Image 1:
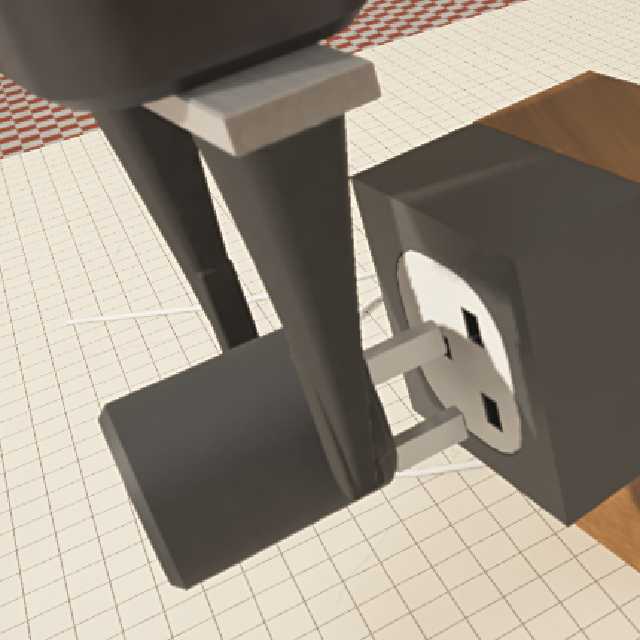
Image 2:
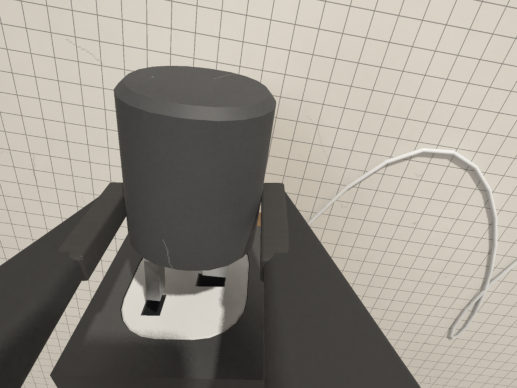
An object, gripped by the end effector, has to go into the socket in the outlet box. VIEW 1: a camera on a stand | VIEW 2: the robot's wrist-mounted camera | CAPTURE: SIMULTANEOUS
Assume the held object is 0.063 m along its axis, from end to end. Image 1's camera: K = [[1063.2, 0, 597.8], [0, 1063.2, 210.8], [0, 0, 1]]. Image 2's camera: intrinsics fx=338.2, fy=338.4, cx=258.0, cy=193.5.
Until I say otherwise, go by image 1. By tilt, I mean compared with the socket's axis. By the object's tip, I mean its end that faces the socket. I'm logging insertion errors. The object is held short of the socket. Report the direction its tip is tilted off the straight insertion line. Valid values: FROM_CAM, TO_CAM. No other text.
TO_CAM

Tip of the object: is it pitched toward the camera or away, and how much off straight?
Toward, 6°

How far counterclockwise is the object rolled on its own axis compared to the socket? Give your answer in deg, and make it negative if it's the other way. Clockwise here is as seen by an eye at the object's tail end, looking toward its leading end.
1

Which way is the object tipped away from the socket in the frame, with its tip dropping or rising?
dropping

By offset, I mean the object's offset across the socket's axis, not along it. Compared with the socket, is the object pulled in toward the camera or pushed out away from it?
Pushed out

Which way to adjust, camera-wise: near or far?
Near.

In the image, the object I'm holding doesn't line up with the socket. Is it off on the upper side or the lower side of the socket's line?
upper
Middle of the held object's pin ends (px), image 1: (432, 359)
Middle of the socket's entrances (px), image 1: (456, 354)
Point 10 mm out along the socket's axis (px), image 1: (418, 376)
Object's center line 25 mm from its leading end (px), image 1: (322, 411)
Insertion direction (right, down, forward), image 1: [0.74, -0.40, 0.54]
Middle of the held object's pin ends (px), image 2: (193, 270)
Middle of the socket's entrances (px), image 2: (189, 279)
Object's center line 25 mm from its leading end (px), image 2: (195, 211)
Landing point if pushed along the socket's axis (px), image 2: (194, 281)
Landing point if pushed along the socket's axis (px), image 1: (451, 348)
